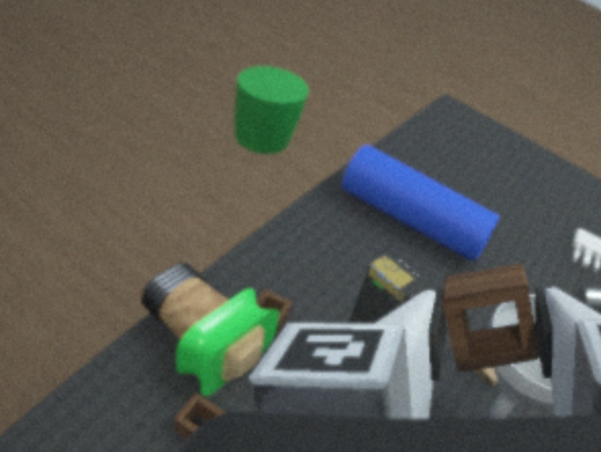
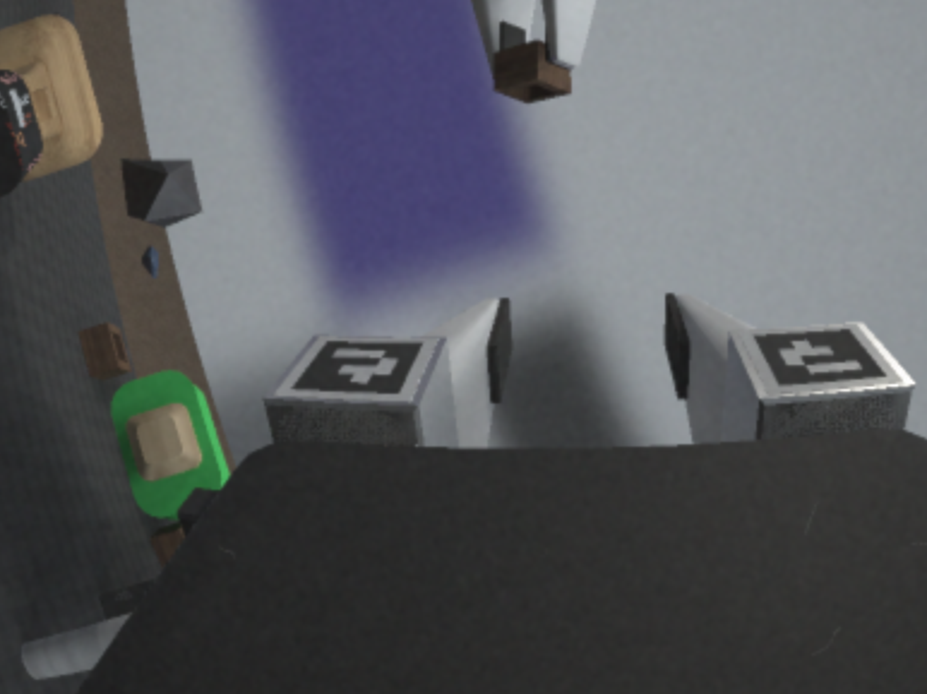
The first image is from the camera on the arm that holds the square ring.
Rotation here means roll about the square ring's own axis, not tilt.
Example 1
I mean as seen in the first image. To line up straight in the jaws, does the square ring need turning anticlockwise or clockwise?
clockwise
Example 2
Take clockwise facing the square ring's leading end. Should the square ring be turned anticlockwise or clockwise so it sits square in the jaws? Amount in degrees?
9° anticlockwise
